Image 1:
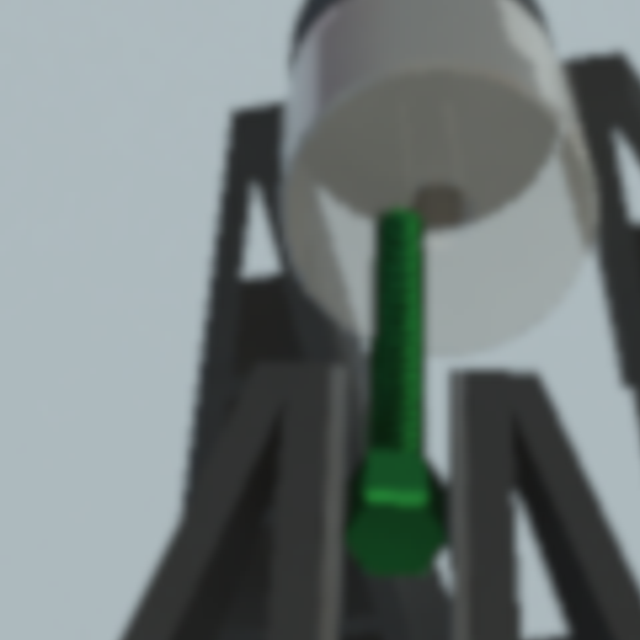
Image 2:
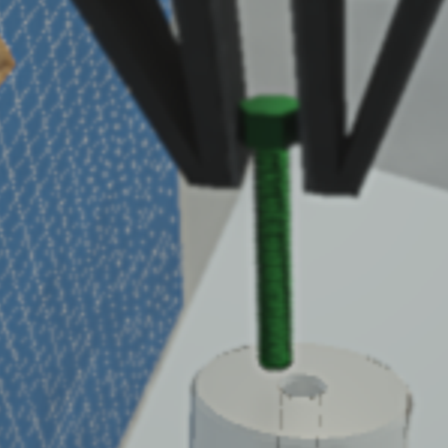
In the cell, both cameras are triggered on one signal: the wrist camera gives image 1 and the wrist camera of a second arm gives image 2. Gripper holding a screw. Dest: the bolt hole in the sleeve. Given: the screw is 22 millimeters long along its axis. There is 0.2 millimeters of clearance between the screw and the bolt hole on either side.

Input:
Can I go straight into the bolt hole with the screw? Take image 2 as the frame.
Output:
No. Tilt the screw's rear end 4 degrees right and 9 degrees away from the camera, pivoting on its tip. Move the screw 2.3 mm right. Then slide it straight in.
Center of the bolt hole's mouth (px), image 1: (438, 214)
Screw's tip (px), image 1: (399, 227)
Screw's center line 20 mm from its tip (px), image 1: (396, 497)
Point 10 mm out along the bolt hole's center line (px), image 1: (449, 305)
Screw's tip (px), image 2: (275, 362)
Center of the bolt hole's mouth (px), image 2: (302, 385)
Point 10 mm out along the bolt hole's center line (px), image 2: (309, 269)
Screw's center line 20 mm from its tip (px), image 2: (270, 134)
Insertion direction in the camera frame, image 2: [-0.05, 0.97, 0.23]
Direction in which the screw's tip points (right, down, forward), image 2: [0.02, 0.93, 0.38]
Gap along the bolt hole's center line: 1.7 mm
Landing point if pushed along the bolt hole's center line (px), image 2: (274, 381)
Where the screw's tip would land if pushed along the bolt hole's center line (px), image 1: (398, 213)

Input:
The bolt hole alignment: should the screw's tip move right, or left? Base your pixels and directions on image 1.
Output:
Right

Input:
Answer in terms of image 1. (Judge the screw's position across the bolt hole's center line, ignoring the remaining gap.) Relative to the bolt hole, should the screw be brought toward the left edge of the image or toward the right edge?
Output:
It should be brought toward the right edge.
